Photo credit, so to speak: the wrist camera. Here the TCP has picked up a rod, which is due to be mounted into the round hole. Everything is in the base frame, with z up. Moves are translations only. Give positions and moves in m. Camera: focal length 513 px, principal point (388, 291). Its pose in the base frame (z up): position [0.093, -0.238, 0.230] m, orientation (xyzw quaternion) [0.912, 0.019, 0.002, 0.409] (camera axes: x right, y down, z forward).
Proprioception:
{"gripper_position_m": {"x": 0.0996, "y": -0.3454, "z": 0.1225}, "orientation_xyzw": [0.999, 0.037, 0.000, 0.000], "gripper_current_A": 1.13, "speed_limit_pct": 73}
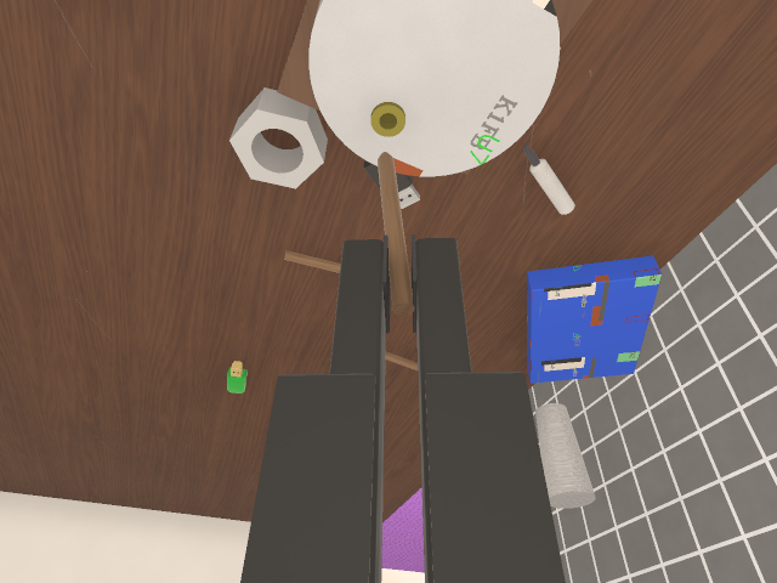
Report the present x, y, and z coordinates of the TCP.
{"x": 0.0996, "y": -0.3454, "z": 0.1225}
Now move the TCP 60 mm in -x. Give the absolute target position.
{"x": 0.0396, "y": -0.3454, "z": 0.1225}
